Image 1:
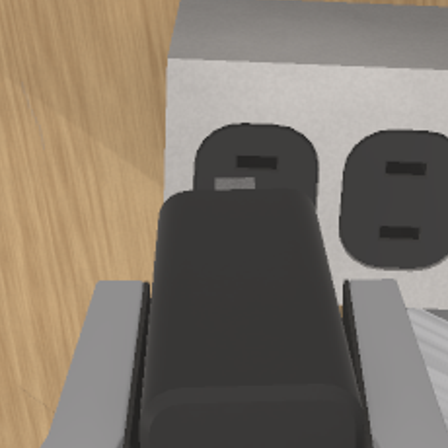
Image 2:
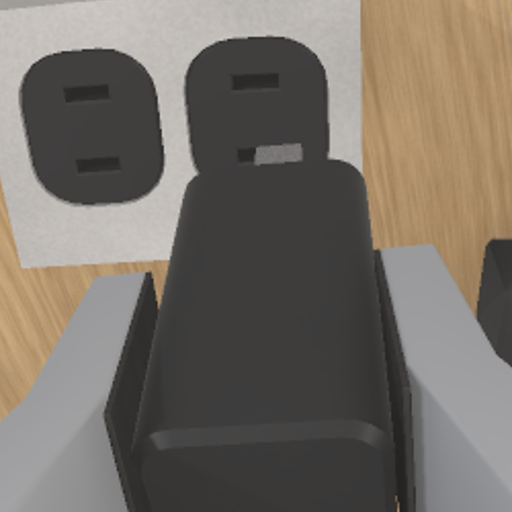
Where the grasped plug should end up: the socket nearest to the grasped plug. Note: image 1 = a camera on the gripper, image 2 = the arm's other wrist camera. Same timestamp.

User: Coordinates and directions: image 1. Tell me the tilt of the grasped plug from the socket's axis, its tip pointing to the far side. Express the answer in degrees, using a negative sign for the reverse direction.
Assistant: 0
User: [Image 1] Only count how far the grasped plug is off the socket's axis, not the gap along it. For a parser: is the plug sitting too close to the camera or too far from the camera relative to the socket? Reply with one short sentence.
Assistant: It is too close to the camera.
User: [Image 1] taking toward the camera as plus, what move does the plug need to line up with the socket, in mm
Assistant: -3.9 mm
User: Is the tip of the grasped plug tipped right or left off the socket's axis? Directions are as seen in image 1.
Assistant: Left
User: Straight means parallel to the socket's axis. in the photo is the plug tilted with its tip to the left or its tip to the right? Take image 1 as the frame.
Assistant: left
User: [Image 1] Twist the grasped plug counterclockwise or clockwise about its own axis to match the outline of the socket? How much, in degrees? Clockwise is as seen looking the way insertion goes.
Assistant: Clockwise, 3°
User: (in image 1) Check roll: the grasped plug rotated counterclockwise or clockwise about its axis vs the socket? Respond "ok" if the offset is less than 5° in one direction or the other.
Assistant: ok
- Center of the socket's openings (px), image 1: (255,195)
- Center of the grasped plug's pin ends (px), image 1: (234,216)
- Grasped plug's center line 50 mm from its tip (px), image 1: (248,417)
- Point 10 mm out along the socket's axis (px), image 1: (256,222)
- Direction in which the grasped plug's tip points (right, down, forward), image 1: [-0.03, -0.29, 0.96]
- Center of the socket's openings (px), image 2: (257,120)
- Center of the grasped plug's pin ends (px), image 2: (283,187)
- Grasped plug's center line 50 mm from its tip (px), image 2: (274,434)
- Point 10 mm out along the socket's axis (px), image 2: (257,148)
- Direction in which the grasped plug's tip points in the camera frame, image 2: [-0.01, -0.59, 0.81]
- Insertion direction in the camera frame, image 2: [-0.05, -0.58, 0.81]
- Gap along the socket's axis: 15.6 mm
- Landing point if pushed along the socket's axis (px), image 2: (282,140)
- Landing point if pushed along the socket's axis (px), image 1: (235,175)
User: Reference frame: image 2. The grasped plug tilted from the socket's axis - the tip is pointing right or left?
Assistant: Right
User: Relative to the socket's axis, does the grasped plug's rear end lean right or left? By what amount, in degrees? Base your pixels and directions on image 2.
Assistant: Left, 2°
